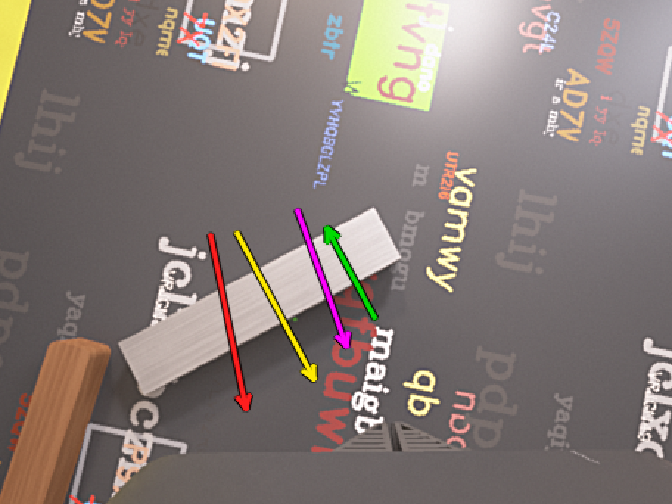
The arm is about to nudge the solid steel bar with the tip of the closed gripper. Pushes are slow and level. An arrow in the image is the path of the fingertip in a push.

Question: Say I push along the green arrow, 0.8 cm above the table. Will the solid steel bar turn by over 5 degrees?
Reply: Yes
